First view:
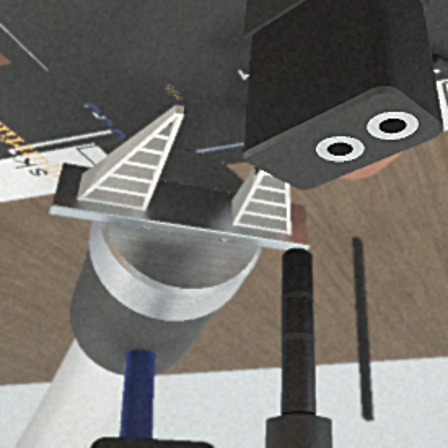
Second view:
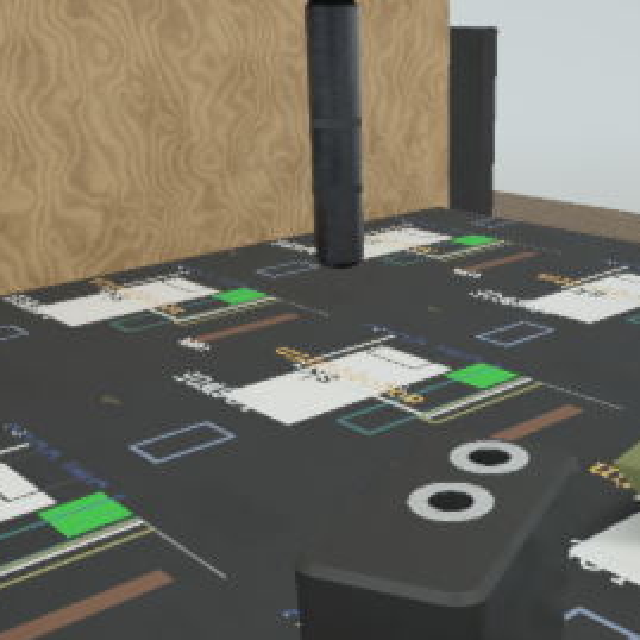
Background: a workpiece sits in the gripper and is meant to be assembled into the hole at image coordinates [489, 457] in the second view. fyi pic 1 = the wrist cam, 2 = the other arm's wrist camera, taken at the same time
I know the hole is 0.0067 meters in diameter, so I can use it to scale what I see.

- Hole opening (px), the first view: x=392, y=125
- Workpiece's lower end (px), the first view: x=297, y=251
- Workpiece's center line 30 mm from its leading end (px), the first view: x=298, y=420
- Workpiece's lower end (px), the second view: x=339, y=264
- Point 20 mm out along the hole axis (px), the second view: x=493, y=328
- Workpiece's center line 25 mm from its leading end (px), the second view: x=332, y=45
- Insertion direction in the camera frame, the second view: [0.02, 0.86, 0.51]
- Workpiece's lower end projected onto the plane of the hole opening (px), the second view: x=350, y=483
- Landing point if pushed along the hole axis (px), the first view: x=298, y=123

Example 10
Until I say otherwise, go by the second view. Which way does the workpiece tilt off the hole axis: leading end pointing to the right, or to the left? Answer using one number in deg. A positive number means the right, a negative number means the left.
-1.1

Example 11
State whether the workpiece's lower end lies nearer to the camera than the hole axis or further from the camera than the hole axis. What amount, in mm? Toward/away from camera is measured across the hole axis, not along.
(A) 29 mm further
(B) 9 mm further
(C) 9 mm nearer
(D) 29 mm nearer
C

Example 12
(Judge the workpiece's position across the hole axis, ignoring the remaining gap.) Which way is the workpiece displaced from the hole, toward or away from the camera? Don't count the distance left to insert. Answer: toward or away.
toward
